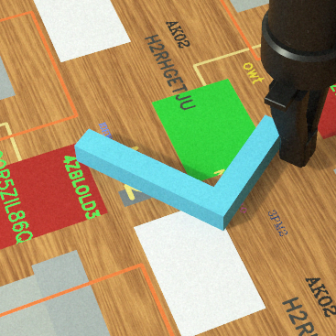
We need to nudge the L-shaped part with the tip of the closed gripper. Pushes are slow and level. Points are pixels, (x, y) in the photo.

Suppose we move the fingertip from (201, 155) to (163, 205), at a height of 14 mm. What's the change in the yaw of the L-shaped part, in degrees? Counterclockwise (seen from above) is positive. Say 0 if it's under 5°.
0
